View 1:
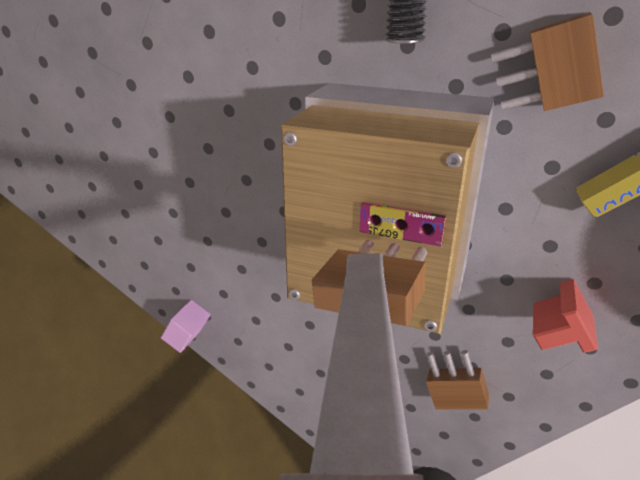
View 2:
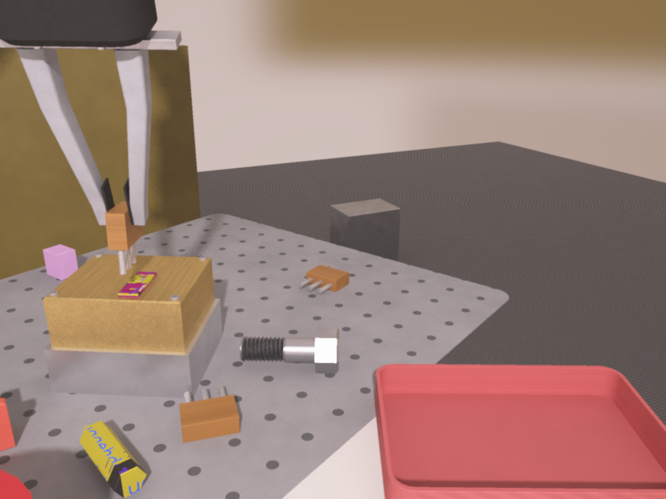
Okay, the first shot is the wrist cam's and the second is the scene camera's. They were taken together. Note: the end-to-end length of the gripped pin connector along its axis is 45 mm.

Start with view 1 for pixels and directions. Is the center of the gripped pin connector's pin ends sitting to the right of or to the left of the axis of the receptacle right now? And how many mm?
right, 2.4 mm

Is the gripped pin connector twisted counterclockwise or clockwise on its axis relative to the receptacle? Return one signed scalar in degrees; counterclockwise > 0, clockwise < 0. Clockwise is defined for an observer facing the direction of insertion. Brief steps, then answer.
Across its leading end, its midline runs from [364, 243] to [426, 252]
Matched to the receptacle, that would run from [364, 241] to [426, 255]
So it's rolled about 6° counterclockwise
Final answer: 6

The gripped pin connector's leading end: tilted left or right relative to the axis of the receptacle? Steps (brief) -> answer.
Leading end at [394, 247]
10 mm back along its center line: [387, 258]
If it were straight, that would be at [389, 258]
The difference has a component of 1.6 px left
At about 2.38 px/mm, that's 1.6 / 2.38 = 0.7 mm
Its rear end leans asin(0.7 / 10) = 4° that way, so its leading end points right
Final answer: right

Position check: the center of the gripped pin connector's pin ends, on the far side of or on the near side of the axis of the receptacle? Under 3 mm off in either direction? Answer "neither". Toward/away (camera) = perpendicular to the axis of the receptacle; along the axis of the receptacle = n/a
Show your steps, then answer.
View 1: leading end at [394, 247], receptacle at [400, 225]
View 2: leading end at [128, 267], receptacle at [138, 282]
Let g be the gap along the axis, d the offset away from view 1's camera, and s the offset to the right in view 1
s ≈ 2.4 mm
In view 1 it looks 9.8 mm out along the axis: 0.49 g + 0.87 d - 0.01 s = 9.8
In view 2 it looks 11.1 mm out along the axis: 0.92 g + 0.27 d - 0.29 s = 11.1
Solving: g = 11.4 mm, d = 4.9 mm
Final answer: far side

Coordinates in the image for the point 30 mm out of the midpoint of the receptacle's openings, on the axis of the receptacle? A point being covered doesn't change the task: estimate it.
[383, 257]

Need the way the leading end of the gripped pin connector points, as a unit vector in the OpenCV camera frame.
[0.42, -0.44, 0.79]

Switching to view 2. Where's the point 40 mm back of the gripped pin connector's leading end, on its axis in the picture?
[123, 213]

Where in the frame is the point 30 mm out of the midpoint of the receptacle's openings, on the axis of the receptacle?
[133, 243]

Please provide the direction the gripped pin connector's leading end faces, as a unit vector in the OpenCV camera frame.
[-0.02, 0.96, 0.30]

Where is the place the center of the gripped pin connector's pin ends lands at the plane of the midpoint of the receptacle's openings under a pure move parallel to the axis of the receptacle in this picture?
[130, 282]

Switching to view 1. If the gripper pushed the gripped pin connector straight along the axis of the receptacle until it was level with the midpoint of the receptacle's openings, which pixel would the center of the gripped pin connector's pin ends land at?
[400, 236]
